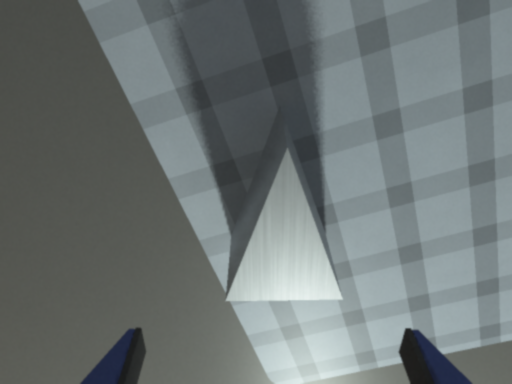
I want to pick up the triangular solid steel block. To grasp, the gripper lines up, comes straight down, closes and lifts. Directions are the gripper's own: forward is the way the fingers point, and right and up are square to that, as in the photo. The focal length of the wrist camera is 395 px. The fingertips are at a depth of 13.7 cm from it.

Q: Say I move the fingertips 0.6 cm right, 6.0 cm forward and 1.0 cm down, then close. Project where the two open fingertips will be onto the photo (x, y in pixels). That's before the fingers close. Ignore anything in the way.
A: (188, 251) and (369, 252)

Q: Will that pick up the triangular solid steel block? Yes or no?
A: Yes

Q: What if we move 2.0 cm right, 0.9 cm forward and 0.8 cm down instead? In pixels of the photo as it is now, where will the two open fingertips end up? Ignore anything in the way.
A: (205, 335) and (441, 335)

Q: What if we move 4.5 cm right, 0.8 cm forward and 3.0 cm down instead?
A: (271, 373) and (491, 373)

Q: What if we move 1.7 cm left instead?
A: (93, 340) and (351, 340)

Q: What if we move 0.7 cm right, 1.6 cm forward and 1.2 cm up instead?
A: (169, 280) and (412, 281)

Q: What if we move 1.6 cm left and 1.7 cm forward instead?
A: (113, 302) and (345, 303)

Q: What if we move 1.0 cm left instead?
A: (114, 339) and (371, 339)
